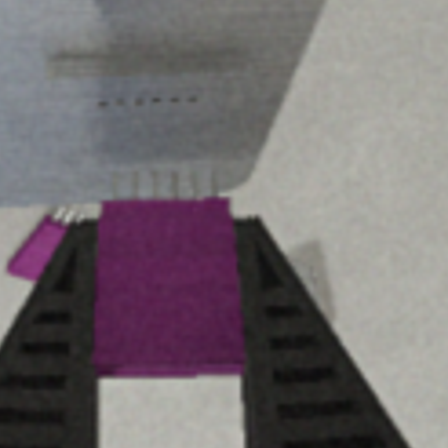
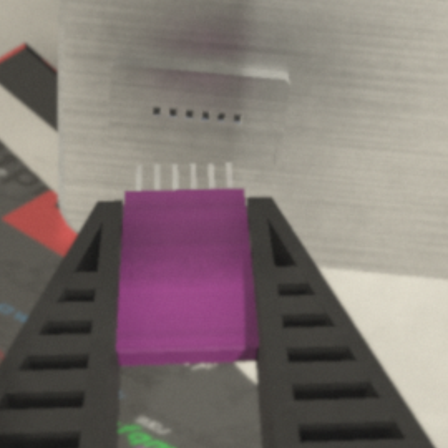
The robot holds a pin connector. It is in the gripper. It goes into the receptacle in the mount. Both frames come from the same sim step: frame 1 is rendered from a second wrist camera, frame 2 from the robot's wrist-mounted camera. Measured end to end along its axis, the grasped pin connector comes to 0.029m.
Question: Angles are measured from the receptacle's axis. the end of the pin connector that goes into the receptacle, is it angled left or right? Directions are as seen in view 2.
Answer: left
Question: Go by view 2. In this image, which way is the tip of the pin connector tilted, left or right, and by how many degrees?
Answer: Left, 6 degrees
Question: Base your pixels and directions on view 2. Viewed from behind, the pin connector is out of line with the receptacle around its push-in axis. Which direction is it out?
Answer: Counterclockwise
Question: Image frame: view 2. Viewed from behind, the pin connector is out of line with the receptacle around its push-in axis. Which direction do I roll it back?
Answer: Clockwise
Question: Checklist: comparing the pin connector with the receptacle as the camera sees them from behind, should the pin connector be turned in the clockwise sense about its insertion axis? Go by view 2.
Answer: Yes
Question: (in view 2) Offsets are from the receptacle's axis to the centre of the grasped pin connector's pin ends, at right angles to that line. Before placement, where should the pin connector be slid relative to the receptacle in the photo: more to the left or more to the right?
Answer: It should be slid more to the right.
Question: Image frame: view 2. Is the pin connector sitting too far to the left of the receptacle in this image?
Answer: Yes
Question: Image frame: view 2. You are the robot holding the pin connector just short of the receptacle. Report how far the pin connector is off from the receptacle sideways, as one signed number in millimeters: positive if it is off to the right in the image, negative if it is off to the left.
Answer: -1.0 mm
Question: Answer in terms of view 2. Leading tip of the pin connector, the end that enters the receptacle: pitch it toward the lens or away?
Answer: Away
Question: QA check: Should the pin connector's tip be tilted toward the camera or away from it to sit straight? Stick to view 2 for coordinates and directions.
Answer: The tip should be tilted 18° away from the camera.
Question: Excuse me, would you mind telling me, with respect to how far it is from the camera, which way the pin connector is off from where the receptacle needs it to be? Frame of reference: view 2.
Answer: Too far from the camera
